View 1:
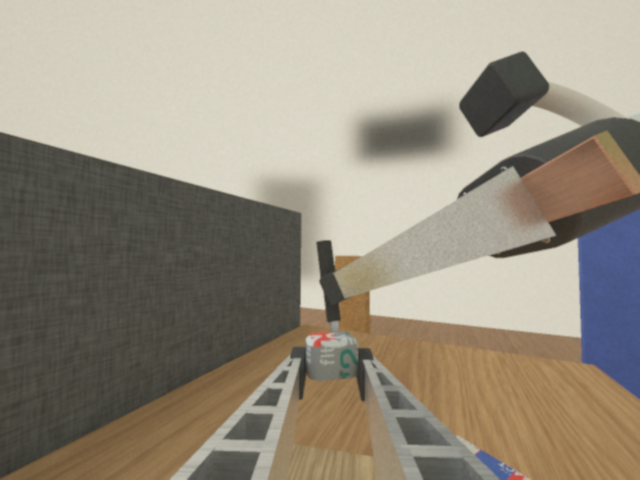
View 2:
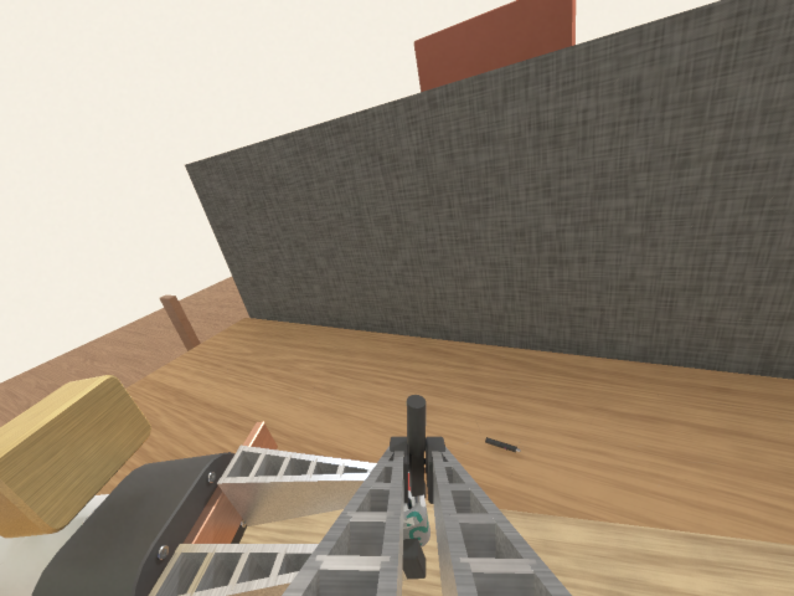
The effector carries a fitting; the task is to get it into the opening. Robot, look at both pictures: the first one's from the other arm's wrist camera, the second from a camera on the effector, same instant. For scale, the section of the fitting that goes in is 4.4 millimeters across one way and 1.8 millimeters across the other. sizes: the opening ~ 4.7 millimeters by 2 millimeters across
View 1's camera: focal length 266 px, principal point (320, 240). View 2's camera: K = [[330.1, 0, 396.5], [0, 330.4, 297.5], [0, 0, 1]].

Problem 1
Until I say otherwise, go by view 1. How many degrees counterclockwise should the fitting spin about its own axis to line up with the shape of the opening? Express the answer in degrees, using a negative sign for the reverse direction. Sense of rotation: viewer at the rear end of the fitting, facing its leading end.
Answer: -2
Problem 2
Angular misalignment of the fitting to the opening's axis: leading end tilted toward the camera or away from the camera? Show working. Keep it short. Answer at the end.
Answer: If it were straight, the fitting would be seen about 75° from end-on
It's seen about 83° from end-on
Its rear end leans 83 - 75 = 8° away from the camera, so its leading end points toward the camera
Answer: Toward
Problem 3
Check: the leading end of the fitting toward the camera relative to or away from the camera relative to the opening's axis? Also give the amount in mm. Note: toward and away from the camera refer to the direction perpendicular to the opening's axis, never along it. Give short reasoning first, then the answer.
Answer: View 1: leading end at (335, 331), opening at (338, 334)
View 2: leading end at (416, 498), opening at (409, 503)
Let g be the gap along the axis, d the offset away from view 1's camera, and s the offset to the right in view 1
s ≈ -1.7 mm
In view 1 it looks 1.3 mm out along the axis: 0.97 g + 0.26 d = 1.3
In view 2 it looks 3.2 mm across the axis (right is positive): 0.96 d - 0.29 s = 3.2
Solving: g = 0.6 mm, d = 2.8 mm
Answer: Away, 2.8 mm
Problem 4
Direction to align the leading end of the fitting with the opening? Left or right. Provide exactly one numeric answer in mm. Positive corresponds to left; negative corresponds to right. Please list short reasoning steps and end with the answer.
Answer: Leading end at (335, 331), opening at (338, 334)
Gap along the axis ≈ 0.6 mm
Pushed straight in, it lands at (335, 332)
Its miss has a component of 3.6 px left
Scale that way ≈ 2.07 px/mm
Offset = 3.6 / 2.07 = 1.7 mm
Answer: -1.7
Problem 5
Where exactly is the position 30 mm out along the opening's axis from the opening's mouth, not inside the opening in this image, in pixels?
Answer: (337, 271)
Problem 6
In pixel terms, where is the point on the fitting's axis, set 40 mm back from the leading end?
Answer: (325, 251)
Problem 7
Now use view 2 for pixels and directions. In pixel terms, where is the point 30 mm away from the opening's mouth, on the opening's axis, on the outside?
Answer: (397, 448)
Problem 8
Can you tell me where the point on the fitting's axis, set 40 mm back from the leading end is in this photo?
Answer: (416, 413)
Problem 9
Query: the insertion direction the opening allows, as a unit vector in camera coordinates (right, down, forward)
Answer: [0.16, 0.91, 0.39]
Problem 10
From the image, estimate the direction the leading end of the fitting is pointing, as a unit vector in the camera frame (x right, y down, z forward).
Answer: [0.02, 0.95, 0.30]
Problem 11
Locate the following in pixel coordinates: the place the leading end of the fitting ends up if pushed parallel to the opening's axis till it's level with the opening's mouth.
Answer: (416, 499)
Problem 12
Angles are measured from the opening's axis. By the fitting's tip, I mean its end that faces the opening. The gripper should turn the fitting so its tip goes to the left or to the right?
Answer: So the tip goes to the right.
